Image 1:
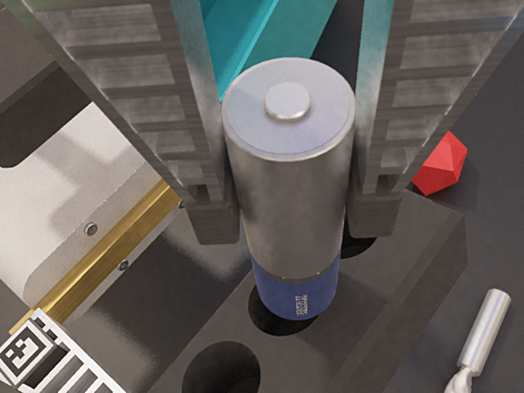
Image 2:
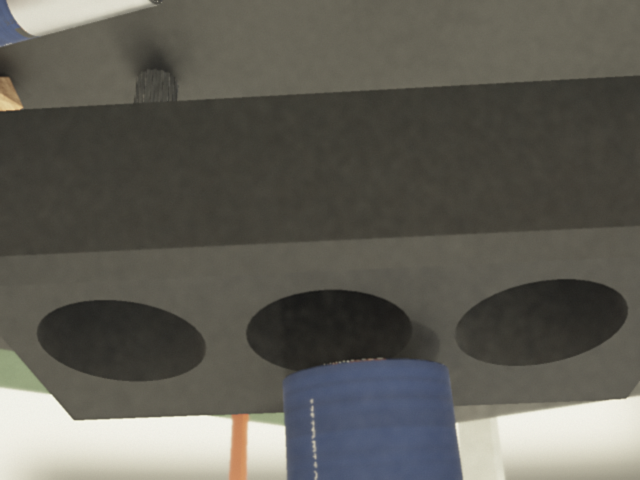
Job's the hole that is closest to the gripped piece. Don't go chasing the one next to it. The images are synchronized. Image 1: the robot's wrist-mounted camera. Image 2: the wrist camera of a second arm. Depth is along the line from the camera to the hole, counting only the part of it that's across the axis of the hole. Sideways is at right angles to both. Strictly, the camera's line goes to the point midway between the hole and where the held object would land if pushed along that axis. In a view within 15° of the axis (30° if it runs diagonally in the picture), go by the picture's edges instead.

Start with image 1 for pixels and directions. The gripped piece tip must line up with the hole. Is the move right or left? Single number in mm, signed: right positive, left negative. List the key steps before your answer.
Tip at [296, 282], hole at [285, 299]
Gap along the axis ≈ 4.6 mm
Pushed straight in, it lands at [301, 290]
Its miss has a component of 17.8 px right
Scale that way ≈ 3.71 px/mm
Offset = 17.8 / 3.71 = 4.8 mm
Answer: -4.8

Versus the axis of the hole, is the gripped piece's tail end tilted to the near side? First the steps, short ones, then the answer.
Tip at [296, 282]
50 mm back along its center line: [291, 176]
If it were straight, that would be at [230, 152]
The difference has a component of 42.2 px to the near side
At about 3.54 px/mm, that's 42.2 / 3.54 = 11.9 mm
Its tail end leans asin(11.9 / 50) = 14° that way, so its tip points to the far side
Answer: yes
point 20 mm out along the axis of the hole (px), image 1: [262, 258]
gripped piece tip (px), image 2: [364, 374]
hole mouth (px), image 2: [329, 335]
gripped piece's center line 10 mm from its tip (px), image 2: [372, 456]
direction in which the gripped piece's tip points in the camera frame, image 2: [-0.06, -0.93, 0.37]
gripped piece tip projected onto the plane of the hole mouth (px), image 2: [362, 342]

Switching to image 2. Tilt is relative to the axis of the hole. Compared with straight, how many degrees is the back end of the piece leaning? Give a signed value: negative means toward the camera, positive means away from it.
+16°

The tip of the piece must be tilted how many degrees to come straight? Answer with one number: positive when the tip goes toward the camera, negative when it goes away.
-16°
